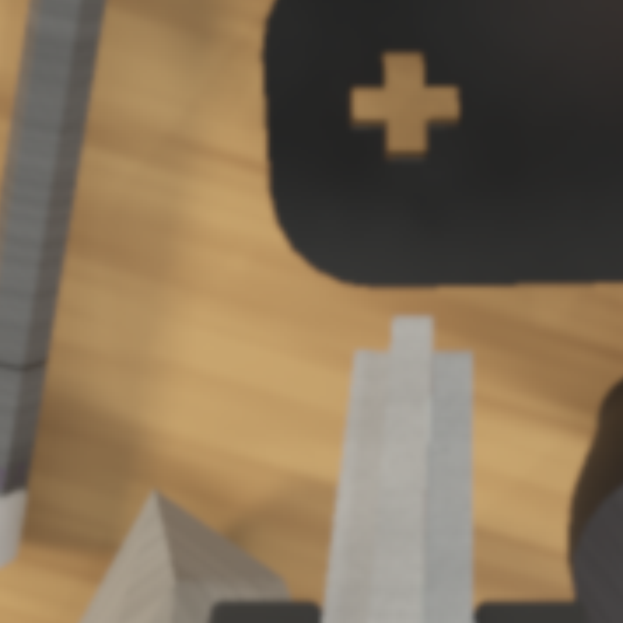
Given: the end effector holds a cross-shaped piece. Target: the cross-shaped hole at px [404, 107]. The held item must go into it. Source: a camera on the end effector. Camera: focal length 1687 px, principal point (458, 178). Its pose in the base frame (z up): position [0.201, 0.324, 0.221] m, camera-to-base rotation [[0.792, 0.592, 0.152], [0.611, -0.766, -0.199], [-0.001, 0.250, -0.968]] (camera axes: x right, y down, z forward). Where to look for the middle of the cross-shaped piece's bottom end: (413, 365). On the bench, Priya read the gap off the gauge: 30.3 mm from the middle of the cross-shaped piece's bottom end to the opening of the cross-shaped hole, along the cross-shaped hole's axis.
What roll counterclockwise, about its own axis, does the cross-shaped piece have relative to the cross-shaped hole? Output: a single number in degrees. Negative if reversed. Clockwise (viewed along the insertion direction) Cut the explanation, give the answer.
-1

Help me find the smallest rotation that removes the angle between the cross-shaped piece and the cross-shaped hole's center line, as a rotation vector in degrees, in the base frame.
[-7, -6, 0]

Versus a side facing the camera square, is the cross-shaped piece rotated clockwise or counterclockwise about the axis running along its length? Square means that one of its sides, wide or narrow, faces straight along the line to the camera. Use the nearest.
counterclockwise

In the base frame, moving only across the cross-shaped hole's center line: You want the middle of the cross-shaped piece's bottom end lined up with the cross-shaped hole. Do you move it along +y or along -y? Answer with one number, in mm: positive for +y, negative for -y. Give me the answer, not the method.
+15.3

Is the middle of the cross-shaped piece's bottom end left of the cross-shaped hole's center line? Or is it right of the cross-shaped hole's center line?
right

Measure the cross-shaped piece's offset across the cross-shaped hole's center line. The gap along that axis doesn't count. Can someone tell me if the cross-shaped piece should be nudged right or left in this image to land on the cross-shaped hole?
It should be nudged left.

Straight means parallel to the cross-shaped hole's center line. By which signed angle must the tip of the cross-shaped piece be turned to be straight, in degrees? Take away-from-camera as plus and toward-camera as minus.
+9°

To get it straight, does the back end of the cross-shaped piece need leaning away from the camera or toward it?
Toward the camera

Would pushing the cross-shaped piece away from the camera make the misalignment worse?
Yes

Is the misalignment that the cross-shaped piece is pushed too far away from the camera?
Yes

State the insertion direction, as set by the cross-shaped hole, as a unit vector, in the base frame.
[0.00, 0.00, -1.00]
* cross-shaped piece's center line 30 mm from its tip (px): (403, 539)
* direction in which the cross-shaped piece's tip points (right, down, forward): [0.00, -0.40, 0.91]
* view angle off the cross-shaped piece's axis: 30°
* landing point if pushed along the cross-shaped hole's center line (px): (420, 275)
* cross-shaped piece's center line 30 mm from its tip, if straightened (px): (404, 490)
